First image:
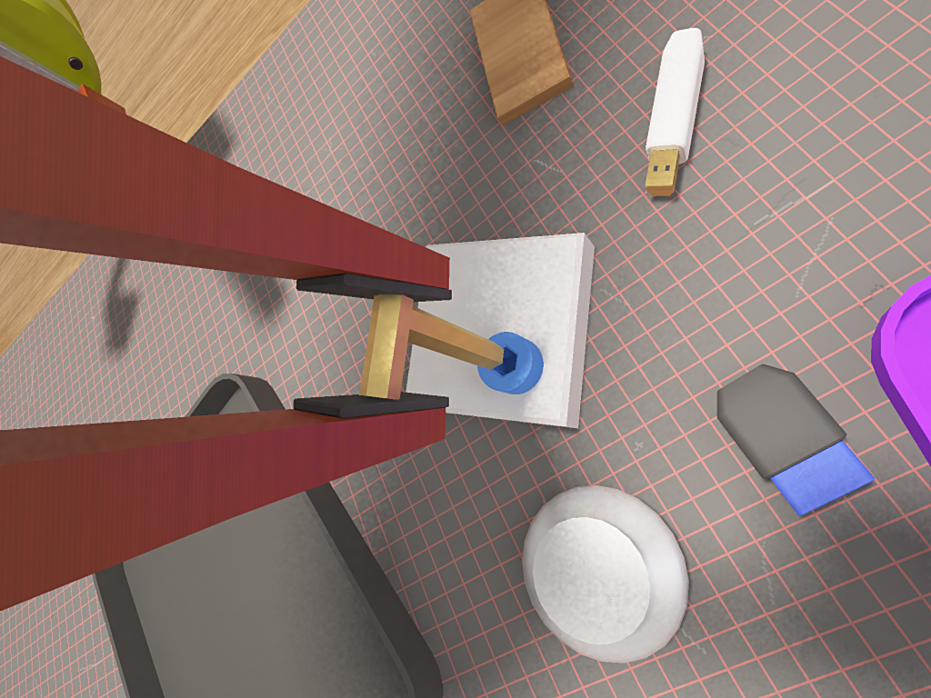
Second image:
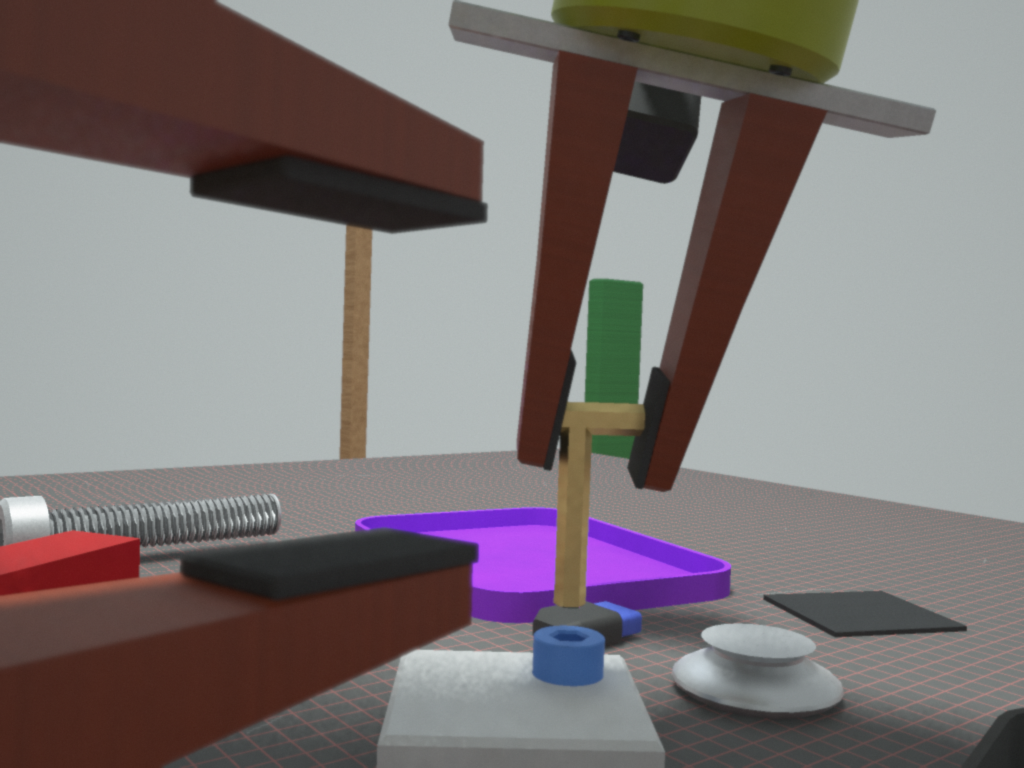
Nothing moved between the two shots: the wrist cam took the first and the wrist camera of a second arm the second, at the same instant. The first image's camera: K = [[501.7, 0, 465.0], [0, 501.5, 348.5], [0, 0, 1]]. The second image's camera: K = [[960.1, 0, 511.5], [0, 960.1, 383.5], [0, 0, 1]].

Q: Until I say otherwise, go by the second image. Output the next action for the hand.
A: It's lined up and straight, so guide it straight in.
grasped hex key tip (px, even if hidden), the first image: x=492, y=356
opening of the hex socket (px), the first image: x=503, y=361
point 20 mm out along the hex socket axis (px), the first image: x=472, y=349
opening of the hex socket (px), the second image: x=569, y=635
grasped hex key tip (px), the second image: x=569, y=605
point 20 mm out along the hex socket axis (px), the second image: x=572, y=559
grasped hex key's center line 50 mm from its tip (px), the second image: x=576, y=413
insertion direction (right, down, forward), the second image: [-0.04, 1.00, 0.04]
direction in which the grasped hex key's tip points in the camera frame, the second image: [-0.04, 1.00, 0.04]
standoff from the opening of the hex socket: 8.0 mm
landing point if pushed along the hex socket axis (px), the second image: x=568, y=635
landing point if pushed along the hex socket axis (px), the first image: x=504, y=360
